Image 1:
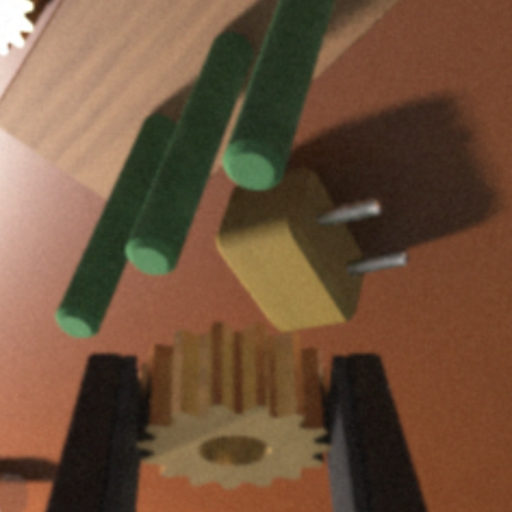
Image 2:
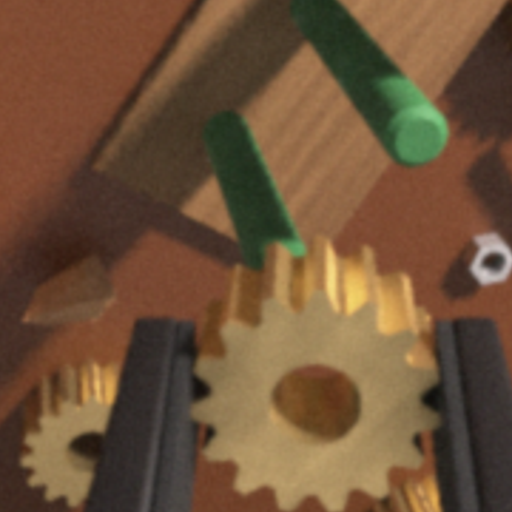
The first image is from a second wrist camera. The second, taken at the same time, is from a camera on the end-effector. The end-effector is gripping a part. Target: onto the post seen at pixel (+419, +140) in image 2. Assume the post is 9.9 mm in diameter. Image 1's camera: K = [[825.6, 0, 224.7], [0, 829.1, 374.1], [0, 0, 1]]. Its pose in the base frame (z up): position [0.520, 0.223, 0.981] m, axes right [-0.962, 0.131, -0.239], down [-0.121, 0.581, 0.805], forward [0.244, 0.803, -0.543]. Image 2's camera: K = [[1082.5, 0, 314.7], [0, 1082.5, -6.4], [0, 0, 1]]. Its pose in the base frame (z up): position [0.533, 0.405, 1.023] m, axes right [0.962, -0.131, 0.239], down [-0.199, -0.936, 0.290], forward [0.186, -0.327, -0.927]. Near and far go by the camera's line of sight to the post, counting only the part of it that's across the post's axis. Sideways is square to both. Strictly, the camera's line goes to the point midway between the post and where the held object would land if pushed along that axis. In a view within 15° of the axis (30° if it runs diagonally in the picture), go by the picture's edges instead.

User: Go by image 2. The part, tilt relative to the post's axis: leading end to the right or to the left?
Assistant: Right

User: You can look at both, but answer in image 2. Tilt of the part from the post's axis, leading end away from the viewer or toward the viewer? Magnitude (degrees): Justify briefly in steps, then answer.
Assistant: Leading end at [315, 341]
10 mm back along its center line: [315, 389]
If it were straight, that would be at [336, 393]
The difference has a component of 12.1 px toward the viewer
At about 7.21 px/mm, that's 12.1 / 7.21 = 1.7 mm
Its rear end leans asin(1.7 / 10) = 10° that way, so its leading end points away from the viewer
Answer: Away, 10°

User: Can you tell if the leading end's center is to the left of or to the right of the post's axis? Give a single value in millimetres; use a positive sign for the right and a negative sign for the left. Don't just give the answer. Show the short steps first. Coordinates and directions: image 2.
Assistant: Leading end at [315, 341], post at [419, 140]
Gap along the axis ≈ 27.7 mm
Pushed straight on, it lands at [269, 228]
Its miss has a component of 173.3 px to the left
Scale that way ≈ 6.88 px/mm
Offset = 173.3 / 6.88 = 25.2 mm
Answer: -25.2
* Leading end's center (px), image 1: [233, 372]
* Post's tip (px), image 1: [149, 261]
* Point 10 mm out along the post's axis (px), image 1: [133, 303]
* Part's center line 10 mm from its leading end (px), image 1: [233, 432]
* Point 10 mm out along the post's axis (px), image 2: [442, 170]
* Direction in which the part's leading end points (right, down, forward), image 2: [0.00, -0.24, 0.97]
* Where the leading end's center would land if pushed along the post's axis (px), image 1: [272, 240]

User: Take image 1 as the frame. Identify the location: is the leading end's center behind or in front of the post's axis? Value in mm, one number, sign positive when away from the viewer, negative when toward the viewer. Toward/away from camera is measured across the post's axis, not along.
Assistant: -16.5

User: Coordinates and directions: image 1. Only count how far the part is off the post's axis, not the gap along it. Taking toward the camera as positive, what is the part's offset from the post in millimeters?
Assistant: 16.5 mm
